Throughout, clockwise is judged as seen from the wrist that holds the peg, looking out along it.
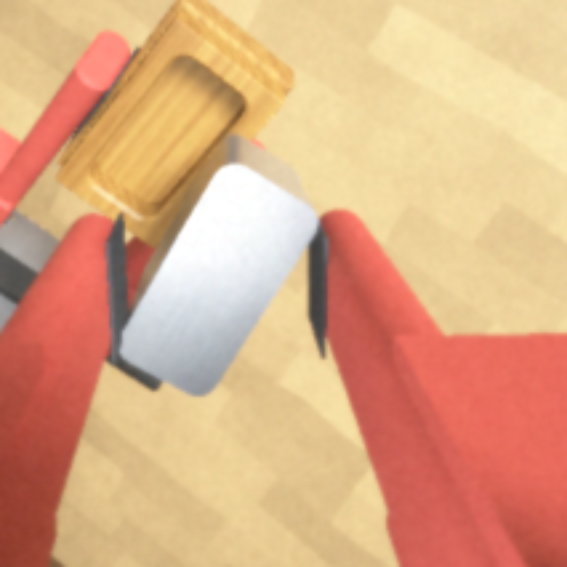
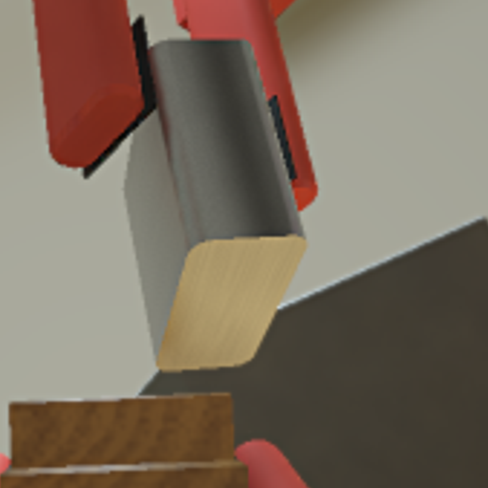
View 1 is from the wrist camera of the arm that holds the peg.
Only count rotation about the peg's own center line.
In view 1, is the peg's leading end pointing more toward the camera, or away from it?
away
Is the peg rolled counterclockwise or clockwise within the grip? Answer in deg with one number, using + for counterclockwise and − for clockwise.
-32
